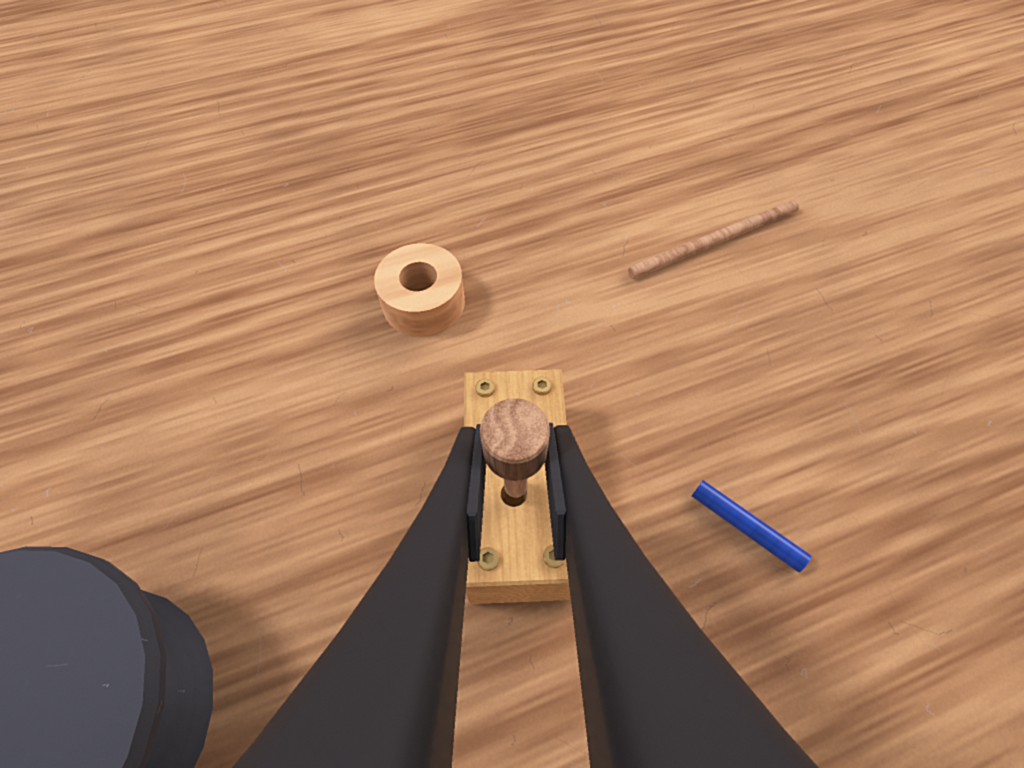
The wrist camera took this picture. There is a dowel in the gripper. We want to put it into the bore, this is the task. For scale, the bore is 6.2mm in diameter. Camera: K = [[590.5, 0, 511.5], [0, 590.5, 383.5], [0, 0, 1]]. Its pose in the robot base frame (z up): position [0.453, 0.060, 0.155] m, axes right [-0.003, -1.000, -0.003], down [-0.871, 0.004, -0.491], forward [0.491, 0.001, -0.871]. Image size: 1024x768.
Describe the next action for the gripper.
Swing the dowel's back end 4° away from the camera, pivoting on its leading end. Then push it straight in.
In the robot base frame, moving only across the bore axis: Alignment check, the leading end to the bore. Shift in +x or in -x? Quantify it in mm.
0.3 mm -x
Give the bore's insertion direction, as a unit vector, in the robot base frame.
[0.00, 0.00, -1.00]
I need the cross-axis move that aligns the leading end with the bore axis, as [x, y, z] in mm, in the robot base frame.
[-0.3, 0.5, 0.0]
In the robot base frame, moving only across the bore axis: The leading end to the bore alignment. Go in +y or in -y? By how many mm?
0.5 mm +y
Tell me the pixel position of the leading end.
x=515, y=486
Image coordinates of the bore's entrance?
x=513, y=493
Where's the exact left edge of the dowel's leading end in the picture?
x=504, y=486
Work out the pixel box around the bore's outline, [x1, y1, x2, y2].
[500, 481, 527, 506]
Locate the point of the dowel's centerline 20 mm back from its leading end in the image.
x=515, y=458
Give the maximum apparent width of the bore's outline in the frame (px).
27
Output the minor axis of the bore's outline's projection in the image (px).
26
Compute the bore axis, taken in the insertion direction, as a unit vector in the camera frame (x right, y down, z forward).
[0.00, 0.49, 0.87]
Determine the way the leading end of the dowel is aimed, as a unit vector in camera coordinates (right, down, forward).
[0.01, 0.43, 0.90]
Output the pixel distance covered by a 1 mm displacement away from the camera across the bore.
4.2
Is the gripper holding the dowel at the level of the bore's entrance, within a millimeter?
no
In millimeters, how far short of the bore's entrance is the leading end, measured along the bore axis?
4.4 mm
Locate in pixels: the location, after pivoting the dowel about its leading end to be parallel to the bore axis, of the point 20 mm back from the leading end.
x=516, y=451
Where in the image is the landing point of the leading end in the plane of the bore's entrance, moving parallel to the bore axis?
x=515, y=492
